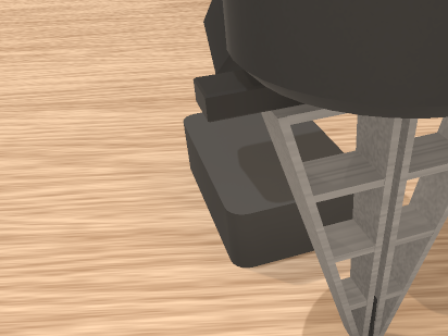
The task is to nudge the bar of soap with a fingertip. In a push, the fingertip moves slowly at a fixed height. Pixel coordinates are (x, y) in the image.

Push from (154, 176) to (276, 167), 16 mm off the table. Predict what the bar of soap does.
It slides along with almost no turn.
